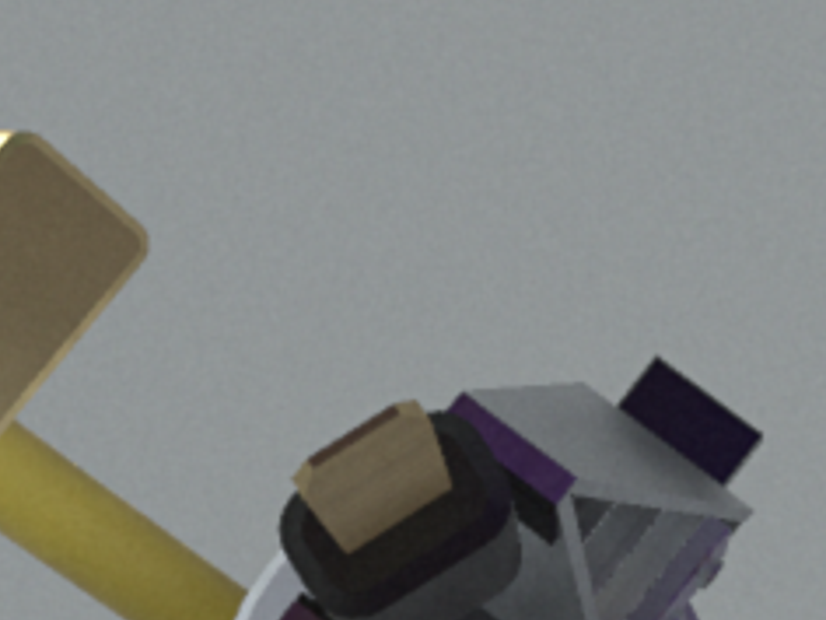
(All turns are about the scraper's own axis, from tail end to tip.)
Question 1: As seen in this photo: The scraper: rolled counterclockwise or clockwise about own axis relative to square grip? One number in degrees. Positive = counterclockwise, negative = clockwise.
-20

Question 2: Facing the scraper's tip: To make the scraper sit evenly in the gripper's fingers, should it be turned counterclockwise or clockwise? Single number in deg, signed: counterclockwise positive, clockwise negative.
20

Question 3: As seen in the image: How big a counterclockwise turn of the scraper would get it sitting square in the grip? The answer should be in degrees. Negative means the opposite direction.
20
